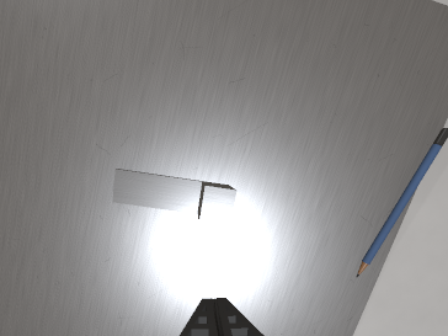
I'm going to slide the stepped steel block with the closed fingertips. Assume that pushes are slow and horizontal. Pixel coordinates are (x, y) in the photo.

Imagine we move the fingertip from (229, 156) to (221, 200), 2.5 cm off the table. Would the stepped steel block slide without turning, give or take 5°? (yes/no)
no
